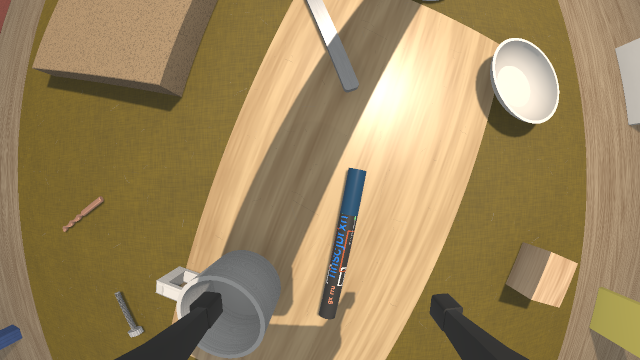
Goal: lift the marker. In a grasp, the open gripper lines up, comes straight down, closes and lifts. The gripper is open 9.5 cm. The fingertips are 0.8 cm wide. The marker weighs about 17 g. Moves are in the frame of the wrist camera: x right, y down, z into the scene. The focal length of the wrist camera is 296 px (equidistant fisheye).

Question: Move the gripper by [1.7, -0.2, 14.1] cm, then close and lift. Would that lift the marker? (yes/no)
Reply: yes

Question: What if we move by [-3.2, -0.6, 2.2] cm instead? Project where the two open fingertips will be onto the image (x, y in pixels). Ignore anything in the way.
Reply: [180, 272] and [356, 281]

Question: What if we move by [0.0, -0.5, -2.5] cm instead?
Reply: [201, 314] and [453, 316]
